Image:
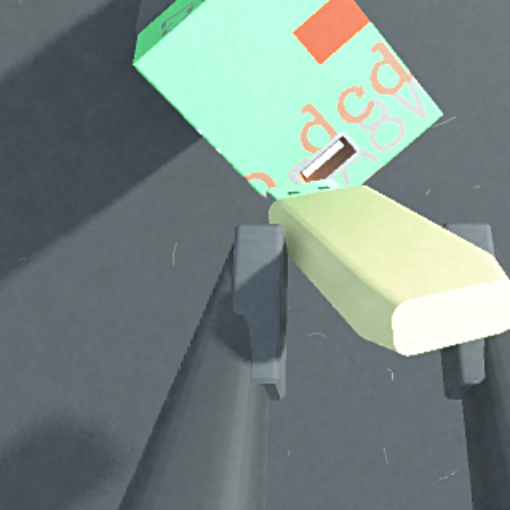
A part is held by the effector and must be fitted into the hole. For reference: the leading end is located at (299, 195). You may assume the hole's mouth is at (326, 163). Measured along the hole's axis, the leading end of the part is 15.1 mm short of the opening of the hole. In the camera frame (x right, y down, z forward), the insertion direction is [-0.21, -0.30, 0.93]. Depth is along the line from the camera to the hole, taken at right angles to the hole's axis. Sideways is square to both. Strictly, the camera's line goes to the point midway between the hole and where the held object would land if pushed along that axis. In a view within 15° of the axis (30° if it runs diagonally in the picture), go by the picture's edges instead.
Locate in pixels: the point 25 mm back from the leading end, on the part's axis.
(351, 235)
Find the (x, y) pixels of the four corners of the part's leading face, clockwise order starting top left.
(265, 188), (331, 178), (333, 202), (267, 214)
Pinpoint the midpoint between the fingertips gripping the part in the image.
(360, 239)
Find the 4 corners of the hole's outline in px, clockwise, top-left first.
(295, 175), (342, 135), (357, 151), (310, 191)
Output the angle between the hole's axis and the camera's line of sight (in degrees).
25
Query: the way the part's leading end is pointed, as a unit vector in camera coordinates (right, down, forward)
[-0.31, -0.12, 0.94]
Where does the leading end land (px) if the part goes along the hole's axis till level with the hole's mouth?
(284, 165)
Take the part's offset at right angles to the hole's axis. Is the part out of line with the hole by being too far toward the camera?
Yes
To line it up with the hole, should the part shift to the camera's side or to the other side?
the other side
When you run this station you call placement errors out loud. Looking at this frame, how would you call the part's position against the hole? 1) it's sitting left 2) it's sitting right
1
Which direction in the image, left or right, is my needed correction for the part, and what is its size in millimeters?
Right, 7.3 mm
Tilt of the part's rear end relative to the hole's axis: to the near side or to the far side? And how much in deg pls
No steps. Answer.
6° to the near side
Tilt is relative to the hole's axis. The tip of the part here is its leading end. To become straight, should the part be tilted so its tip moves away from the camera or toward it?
It should be tilted so its tip moves toward the camera.
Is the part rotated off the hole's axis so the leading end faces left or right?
Left
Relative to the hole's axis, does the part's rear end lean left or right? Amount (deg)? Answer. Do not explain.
10° right
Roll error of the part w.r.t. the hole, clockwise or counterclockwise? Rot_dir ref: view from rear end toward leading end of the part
Clockwise
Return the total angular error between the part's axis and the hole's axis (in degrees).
11
